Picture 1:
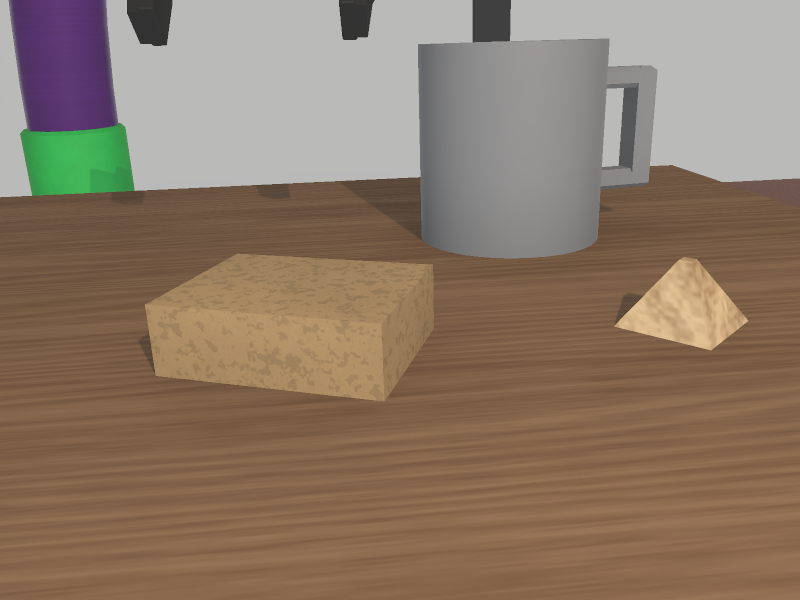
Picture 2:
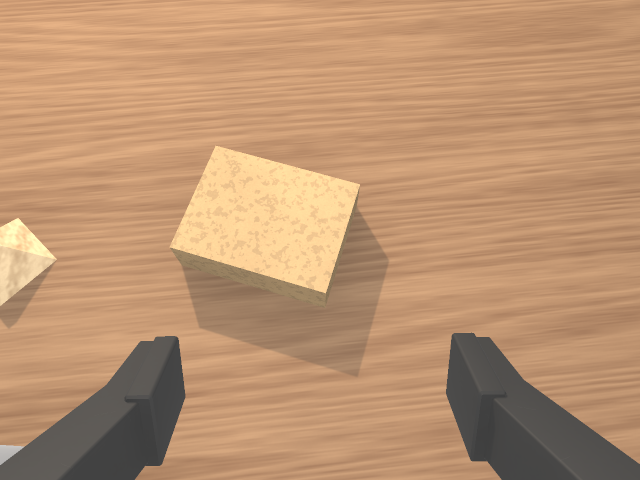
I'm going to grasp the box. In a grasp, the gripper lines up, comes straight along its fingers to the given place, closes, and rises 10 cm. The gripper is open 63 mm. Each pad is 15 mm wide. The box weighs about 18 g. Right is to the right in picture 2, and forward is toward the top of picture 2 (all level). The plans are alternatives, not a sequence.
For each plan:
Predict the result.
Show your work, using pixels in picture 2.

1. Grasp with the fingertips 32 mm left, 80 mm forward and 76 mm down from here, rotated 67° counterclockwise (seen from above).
Open fingertips: (208, 270) and (271, 149)
Their height above the table: 17 mm
Way in: clear.
The fingers overlap it by 13 mm from their tips.
Width at the pads: 51 mm
Once gripped, the pads press on it about 5° from head-on.
Weight: about 18 g
Center of mass: (269, 225)
The pads can hold that.
Answer: It's held firmly, and lifts cleanly.

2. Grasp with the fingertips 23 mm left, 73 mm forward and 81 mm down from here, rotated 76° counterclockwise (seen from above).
Open fingertips: (243, 295) and (282, 166)
Their height above the table: 11 mm
Way in: clear.
The fingers overlap it by 22 mm from their tips.
Width at the pads: 52 mm
Once gripped, the pads press on it head-on.
Weight: about 18 g
Center of mass: (269, 225)
The pads can hold that.
Answer: It's held firmly, and lifts cleanly.
